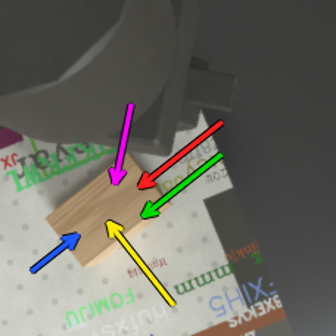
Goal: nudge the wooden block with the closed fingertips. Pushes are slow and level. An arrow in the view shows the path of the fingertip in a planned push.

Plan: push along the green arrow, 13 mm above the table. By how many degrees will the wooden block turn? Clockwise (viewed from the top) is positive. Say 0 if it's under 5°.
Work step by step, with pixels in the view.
The push goes from [220, 155] to [144, 215].
In the view, it goes mostly left.
The center of mass is at [111, 211].
The push's line passes below the center of mass.
Pushing left, below the center of mass, turns it clockwise.
Answer: 31
